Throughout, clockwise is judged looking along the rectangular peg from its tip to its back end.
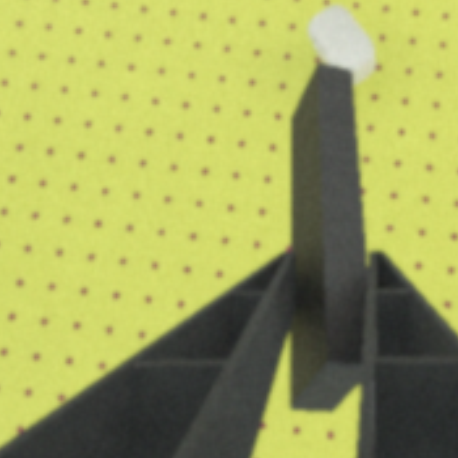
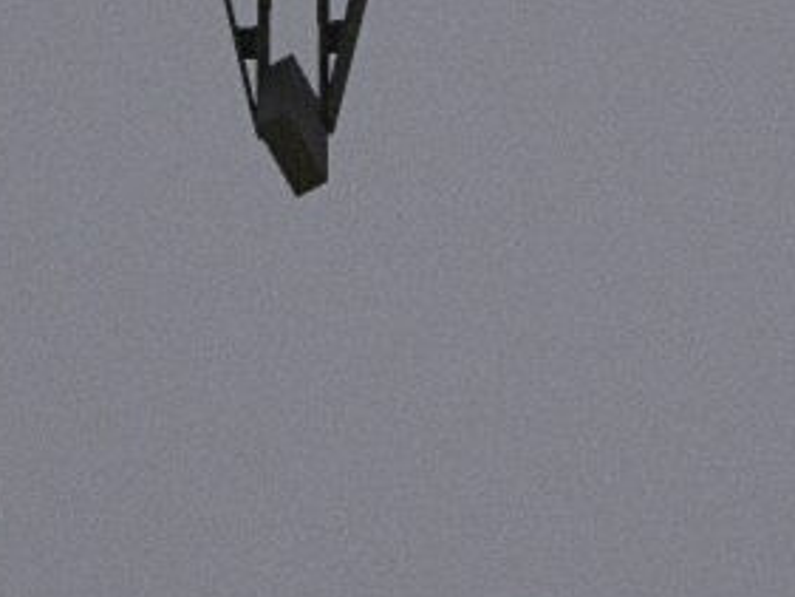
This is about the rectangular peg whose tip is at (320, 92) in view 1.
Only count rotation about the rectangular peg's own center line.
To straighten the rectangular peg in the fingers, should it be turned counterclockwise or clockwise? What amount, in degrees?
23 deg clockwise

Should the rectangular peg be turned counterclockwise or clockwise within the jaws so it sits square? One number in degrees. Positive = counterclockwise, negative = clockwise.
-23
